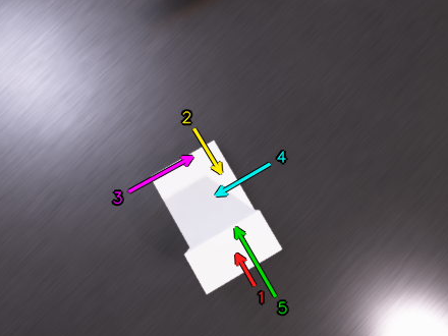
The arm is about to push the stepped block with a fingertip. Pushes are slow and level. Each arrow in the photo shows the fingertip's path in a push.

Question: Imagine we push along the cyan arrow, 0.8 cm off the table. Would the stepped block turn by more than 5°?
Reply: Yes.
